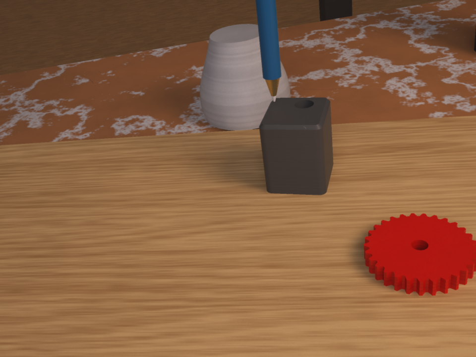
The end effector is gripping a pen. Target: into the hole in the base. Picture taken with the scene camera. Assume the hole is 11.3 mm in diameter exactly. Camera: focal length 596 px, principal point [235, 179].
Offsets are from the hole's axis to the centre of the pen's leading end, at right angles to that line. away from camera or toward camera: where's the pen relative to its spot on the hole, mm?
away from camera, 5 mm
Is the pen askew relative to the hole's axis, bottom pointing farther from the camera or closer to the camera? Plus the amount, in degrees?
0°
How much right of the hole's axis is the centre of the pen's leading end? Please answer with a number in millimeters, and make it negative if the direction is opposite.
-17
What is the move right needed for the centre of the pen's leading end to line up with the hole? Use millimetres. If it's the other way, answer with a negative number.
17
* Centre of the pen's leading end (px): [274, 101]
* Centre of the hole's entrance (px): [304, 104]
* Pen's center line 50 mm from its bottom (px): [267, 17]
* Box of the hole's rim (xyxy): [294, 99, 313, 108]
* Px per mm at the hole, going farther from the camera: 0.7
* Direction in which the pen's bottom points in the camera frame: [0.11, 0.84, 0.53]
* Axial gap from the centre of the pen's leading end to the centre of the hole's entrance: 2 mm
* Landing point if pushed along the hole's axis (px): [274, 103]
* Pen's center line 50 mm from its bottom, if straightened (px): [265, 17]
